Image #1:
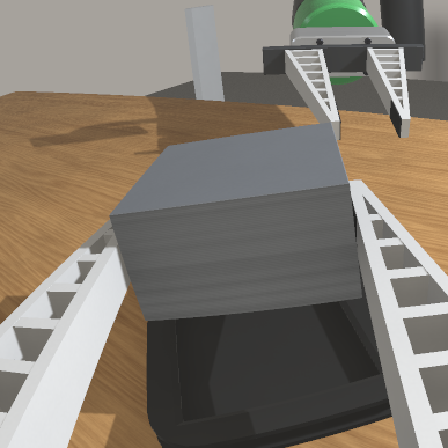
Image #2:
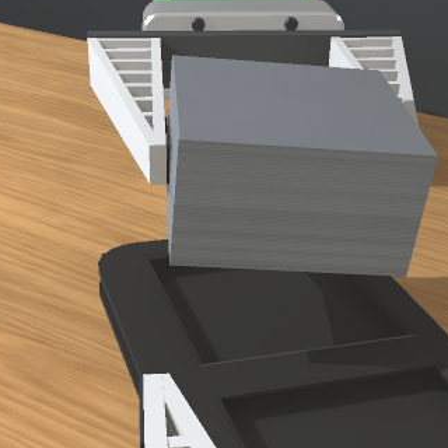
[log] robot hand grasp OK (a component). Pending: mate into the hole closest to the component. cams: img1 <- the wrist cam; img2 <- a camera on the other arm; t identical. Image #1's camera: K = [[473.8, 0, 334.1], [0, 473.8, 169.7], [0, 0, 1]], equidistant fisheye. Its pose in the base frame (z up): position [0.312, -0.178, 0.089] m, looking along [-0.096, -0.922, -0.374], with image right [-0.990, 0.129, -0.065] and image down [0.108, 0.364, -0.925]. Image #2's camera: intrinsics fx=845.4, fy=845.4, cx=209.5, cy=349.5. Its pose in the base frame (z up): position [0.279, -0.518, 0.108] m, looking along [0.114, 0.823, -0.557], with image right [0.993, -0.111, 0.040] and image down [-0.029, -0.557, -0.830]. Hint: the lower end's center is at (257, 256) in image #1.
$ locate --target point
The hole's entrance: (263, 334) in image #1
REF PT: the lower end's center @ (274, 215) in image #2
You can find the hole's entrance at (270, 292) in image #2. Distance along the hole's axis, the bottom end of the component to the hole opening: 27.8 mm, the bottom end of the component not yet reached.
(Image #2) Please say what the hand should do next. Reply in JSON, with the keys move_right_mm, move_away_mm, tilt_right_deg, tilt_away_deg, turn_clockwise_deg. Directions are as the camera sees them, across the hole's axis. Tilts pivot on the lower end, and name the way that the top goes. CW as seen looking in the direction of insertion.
{"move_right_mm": 0.8, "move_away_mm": 6.2, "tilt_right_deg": -3, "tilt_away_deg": 2, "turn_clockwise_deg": -13}
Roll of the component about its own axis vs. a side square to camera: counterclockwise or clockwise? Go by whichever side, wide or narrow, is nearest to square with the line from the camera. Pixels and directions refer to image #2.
Counterclockwise
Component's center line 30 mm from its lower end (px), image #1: (239, 168)
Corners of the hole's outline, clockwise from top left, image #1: (173, 301), (322, 270), (381, 371), (181, 419)
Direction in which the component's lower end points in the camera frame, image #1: [0.12, 0.93, 0.34]
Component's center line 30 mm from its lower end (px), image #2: (290, 110)
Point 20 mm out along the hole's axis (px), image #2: (276, 231)
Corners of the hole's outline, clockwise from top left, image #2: (148, 256), (323, 238), (408, 332), (203, 361)
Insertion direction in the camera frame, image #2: [-0.04, 0.83, 0.56]
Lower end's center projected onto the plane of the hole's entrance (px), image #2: (267, 302)
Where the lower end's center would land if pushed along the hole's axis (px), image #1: (269, 323)
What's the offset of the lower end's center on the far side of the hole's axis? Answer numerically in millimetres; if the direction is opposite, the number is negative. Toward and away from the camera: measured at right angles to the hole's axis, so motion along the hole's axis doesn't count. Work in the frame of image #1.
5.6
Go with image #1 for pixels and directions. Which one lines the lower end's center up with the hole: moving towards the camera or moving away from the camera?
Towards
